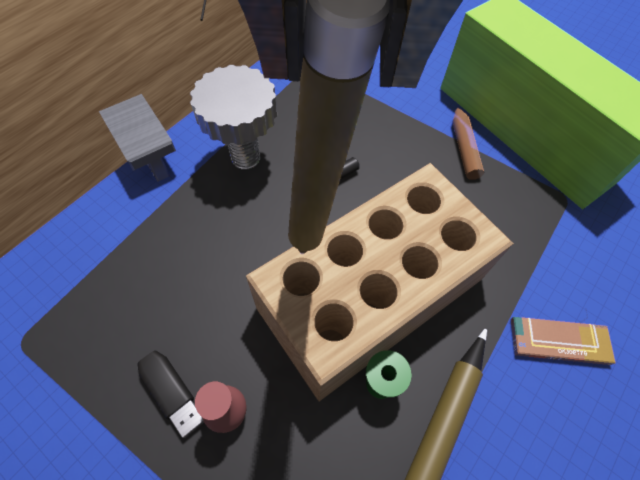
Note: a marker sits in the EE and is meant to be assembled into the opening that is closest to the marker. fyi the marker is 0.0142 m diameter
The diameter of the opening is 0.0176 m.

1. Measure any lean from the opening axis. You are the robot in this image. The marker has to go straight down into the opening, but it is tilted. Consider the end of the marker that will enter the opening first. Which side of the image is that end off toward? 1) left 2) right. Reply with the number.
1
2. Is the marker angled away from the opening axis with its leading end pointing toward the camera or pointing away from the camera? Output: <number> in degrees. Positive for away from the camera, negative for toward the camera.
8
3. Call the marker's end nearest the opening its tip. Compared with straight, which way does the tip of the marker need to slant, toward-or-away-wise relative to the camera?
Toward the camera
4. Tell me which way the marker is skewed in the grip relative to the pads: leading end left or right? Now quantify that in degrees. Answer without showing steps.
Left, 5°
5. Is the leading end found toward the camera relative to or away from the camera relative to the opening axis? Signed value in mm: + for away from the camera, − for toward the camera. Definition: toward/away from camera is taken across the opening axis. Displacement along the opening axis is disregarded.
8.1
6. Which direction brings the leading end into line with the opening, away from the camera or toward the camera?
Toward
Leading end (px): (302, 253)
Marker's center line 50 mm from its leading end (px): (310, 208)
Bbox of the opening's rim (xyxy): [282, 260, 320, 294]
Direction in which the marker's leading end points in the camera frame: [-0.09, 0.35, 0.93]
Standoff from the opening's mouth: 8.9 mm
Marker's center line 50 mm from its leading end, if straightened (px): (299, 191)
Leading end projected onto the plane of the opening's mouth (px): (302, 261)
